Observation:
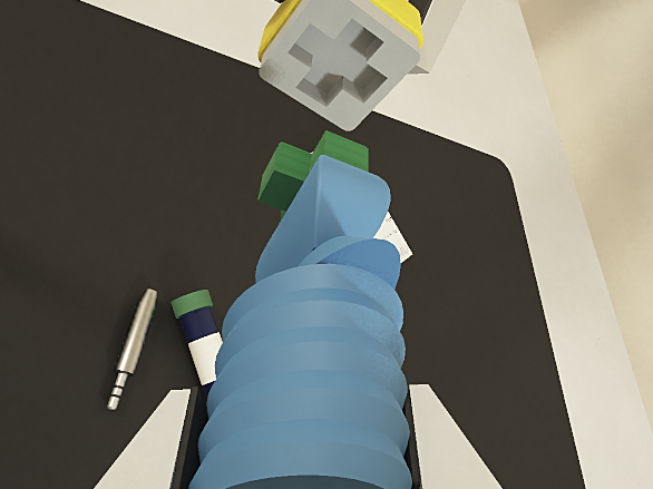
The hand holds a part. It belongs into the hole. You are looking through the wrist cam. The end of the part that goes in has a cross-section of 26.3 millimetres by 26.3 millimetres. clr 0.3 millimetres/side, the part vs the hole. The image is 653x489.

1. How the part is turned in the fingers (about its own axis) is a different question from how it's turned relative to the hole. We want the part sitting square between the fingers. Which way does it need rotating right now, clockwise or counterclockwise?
It needs rotating counterclockwise, by 26°.
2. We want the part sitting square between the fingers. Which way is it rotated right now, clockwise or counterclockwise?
Right now it's rotated clockwise, by 26°.
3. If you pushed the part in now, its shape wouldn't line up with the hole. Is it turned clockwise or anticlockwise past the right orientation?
It's turned anticlockwise past it.
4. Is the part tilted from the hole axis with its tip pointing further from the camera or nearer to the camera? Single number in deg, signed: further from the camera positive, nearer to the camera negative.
0
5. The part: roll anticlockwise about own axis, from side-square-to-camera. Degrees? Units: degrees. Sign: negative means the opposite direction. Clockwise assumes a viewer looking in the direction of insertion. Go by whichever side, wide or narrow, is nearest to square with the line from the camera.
-21
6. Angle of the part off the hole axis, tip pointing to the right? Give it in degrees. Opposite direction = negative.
0
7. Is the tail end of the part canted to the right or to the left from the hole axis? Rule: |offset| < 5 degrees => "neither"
neither
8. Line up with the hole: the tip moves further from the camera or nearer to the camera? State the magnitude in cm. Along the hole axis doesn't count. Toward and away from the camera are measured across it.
0.59 cm nearer
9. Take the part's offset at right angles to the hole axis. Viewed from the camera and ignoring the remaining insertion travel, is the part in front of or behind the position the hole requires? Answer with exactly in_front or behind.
behind
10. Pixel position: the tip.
(323, 175)
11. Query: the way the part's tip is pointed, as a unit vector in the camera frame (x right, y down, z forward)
[0.02, -0.72, 0.69]
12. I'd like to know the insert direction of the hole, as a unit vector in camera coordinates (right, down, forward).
[0.02, -0.72, 0.69]
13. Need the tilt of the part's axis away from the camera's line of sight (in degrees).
42
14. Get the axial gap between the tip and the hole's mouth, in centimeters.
3.99
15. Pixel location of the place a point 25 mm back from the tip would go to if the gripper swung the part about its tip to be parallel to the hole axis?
(316, 255)
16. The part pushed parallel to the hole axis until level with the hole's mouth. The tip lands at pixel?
(330, 83)
